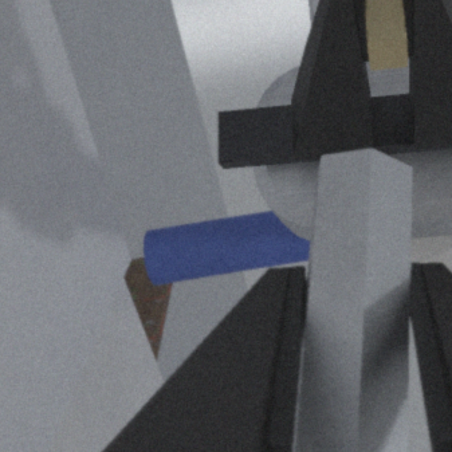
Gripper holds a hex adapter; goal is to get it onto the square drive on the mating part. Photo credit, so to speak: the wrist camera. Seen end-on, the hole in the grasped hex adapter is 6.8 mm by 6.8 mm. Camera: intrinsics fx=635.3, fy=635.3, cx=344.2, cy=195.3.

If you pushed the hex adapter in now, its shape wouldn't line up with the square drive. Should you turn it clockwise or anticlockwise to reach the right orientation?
Turn it anticlockwise.

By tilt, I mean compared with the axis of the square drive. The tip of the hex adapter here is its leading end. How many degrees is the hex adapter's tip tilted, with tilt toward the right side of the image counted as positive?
6°

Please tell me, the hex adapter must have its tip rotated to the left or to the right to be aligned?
To the left.

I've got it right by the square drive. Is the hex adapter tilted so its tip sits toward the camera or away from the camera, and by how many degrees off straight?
Tip toward the camera, 8°

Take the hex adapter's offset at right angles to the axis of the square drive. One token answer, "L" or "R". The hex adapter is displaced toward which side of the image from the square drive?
L

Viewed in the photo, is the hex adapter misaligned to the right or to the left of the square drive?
Left

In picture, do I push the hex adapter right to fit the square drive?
Yes

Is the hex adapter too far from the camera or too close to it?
Too close to the camera, by 1.7 mm.

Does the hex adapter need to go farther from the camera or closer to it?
Farther from the camera, by 1.7 mm.

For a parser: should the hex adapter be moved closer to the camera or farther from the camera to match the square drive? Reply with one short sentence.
It should be moved farther from the camera.
